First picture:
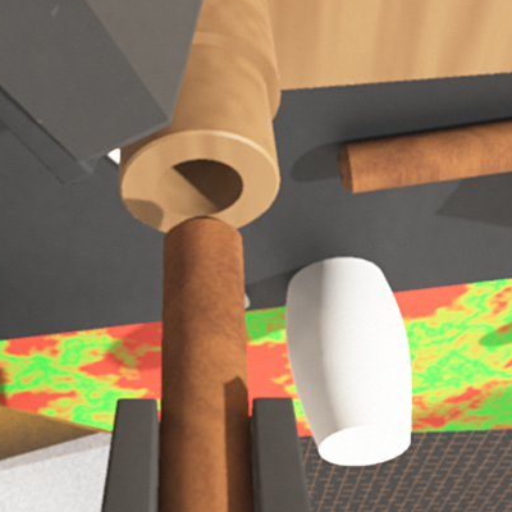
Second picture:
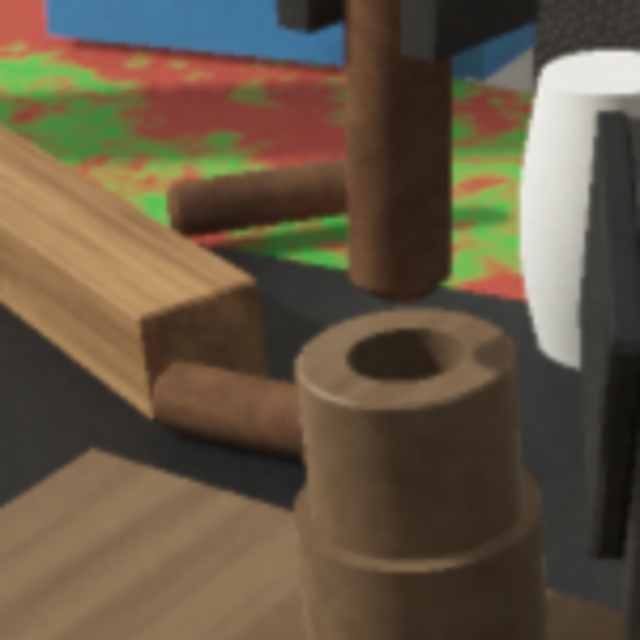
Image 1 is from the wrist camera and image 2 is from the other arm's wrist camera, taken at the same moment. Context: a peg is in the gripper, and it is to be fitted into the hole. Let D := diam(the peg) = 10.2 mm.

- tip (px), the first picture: (202, 230)
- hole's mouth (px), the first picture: (199, 188)
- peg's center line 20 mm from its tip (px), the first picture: (204, 368)
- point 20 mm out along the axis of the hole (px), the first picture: (207, 312)
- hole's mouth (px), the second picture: (405, 354)
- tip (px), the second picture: (400, 288)
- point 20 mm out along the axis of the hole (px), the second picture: (391, 167)
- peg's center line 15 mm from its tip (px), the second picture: (399, 145)
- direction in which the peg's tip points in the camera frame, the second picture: [-0.03, 0.91, 0.42]
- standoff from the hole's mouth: 7 mm
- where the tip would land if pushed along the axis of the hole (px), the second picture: (405, 354)
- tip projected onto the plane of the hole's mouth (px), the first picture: (199, 189)
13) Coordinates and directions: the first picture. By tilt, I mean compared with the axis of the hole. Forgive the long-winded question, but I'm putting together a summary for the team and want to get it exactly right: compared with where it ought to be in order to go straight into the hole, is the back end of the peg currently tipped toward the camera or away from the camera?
Away
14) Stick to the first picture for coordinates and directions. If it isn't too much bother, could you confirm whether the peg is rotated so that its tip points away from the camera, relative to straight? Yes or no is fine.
No
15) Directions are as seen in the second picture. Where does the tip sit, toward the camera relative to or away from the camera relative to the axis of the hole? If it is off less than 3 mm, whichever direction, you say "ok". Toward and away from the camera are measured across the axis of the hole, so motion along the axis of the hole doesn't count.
ok
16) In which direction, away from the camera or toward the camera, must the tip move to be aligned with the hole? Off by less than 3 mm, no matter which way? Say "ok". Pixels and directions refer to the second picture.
ok
